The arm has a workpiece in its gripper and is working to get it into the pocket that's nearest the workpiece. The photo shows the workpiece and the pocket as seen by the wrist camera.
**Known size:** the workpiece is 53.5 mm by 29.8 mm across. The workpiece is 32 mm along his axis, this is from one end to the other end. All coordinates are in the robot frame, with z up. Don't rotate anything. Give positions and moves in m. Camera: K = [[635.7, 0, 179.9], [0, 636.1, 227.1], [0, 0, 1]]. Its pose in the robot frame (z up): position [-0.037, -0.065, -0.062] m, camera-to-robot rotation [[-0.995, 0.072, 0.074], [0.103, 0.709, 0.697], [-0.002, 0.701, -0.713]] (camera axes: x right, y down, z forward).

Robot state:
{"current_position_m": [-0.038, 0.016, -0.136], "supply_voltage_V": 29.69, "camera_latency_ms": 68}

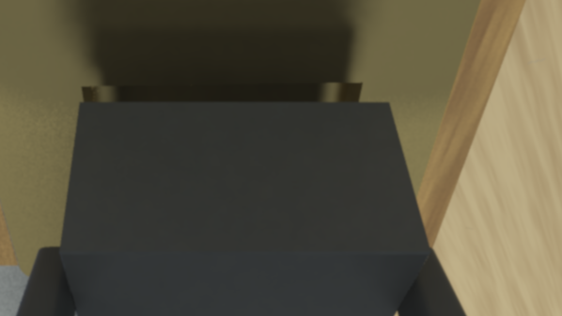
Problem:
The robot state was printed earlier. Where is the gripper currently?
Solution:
[-0.038, 0.016, -0.136]

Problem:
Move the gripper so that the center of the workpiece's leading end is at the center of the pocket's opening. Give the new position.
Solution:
[-0.036, 0.021, -0.147]

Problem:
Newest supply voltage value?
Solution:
29.69 V
